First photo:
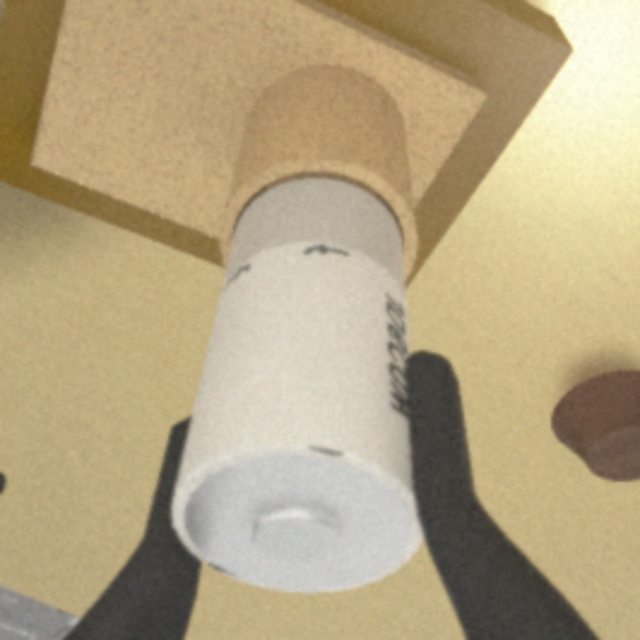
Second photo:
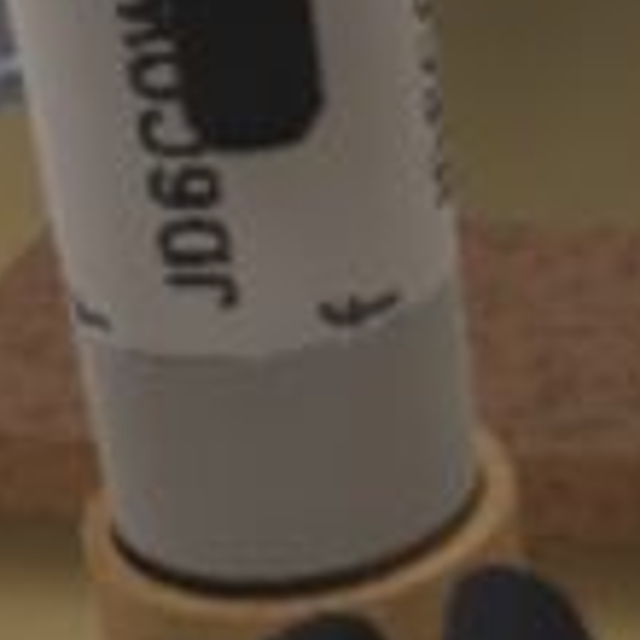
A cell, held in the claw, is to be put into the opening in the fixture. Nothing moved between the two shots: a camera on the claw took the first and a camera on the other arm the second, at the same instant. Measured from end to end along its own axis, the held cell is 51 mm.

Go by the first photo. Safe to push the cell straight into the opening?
Yes. It's lined up and straight, so guide it straight in.

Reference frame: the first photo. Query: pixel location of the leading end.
(317, 252)

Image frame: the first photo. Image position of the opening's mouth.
(317, 248)

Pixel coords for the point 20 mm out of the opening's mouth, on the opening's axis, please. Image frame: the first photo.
(311, 332)

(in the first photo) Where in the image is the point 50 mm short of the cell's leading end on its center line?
(296, 529)

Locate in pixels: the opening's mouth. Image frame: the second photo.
(297, 497)

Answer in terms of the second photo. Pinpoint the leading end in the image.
(295, 483)

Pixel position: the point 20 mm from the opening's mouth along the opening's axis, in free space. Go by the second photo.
(257, 237)

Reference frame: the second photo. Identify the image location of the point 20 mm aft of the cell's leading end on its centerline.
(255, 221)

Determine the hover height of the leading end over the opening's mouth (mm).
1 mm

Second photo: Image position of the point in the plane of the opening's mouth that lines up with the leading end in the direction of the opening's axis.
(297, 497)

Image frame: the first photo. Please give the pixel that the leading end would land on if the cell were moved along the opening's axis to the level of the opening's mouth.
(317, 248)

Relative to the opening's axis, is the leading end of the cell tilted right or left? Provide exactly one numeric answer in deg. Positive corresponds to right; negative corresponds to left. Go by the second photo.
0
